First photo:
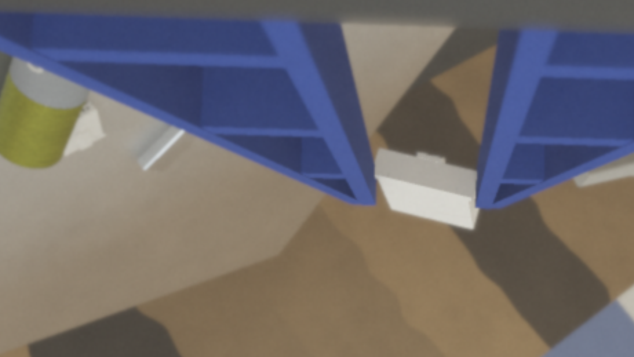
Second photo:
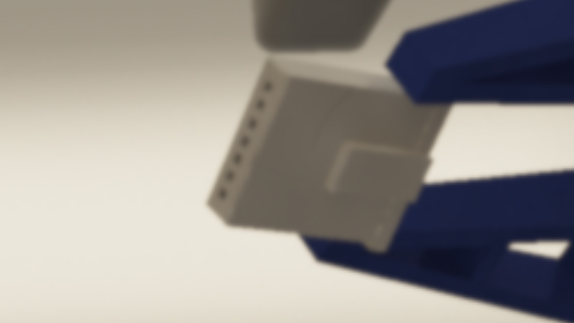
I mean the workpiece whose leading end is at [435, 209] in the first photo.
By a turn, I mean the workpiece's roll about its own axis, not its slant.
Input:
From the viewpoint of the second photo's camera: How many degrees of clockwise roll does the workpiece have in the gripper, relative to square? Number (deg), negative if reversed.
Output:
-14
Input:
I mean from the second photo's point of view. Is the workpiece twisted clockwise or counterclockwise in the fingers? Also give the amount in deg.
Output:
counterclockwise, 14°
